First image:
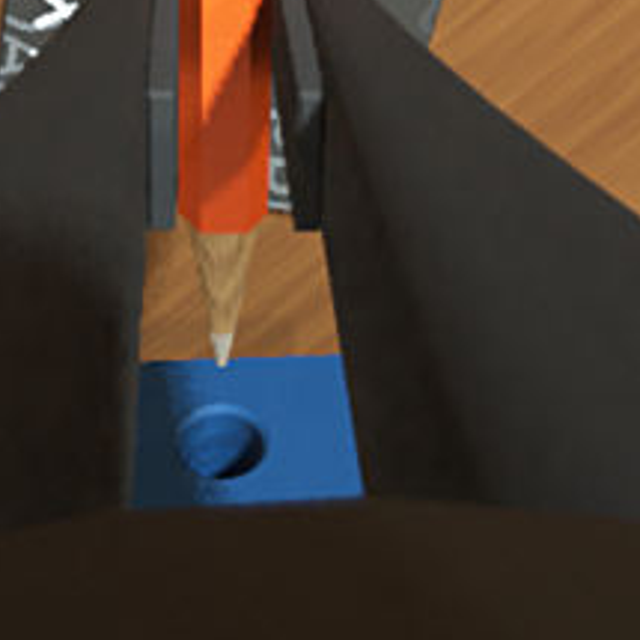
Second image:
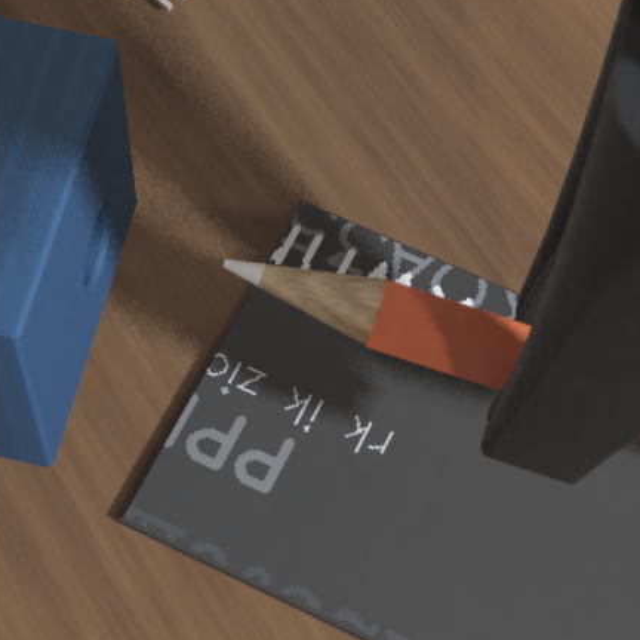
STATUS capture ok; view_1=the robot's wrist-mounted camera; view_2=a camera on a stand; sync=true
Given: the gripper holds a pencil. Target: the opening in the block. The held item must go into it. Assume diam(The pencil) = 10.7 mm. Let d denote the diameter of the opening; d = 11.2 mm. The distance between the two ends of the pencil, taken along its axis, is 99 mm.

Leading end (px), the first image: (221, 364)
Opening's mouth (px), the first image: (221, 440)
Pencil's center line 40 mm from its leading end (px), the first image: (224, 70)
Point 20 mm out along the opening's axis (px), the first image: (216, 325)
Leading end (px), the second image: (224, 263)
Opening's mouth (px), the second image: (97, 249)
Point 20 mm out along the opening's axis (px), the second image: (239, 279)
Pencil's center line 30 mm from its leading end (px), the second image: (438, 332)
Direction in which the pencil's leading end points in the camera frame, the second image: [-0.95, -0.31, 0.02]
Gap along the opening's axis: 18.1 mm
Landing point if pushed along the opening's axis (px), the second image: (93, 235)
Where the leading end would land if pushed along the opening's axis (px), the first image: (226, 468)
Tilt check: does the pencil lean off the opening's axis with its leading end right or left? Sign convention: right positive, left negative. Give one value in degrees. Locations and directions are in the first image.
-3
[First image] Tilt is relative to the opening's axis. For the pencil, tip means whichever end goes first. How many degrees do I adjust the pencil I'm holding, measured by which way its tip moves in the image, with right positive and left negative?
3°
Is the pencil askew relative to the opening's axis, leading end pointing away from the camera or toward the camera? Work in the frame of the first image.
Toward
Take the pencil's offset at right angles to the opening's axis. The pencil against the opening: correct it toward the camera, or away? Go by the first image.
away
